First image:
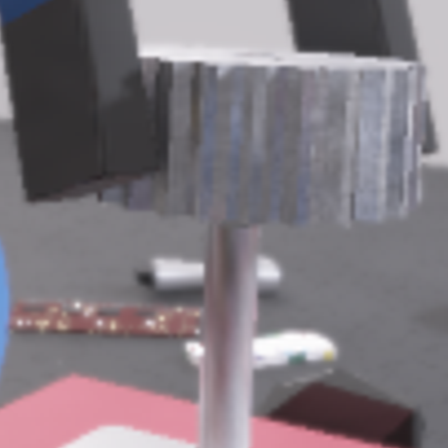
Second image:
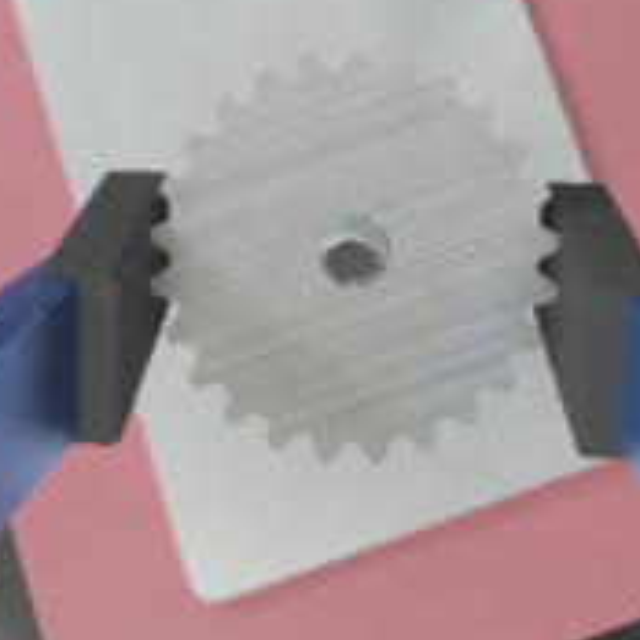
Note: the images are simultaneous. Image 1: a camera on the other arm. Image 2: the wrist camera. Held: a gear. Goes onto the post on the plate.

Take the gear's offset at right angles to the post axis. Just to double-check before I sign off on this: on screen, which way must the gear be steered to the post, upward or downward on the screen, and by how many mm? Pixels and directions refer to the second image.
Downward, 3.3 mm
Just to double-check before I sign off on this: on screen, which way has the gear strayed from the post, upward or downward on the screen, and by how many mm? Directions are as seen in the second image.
Upward, 3.3 mm
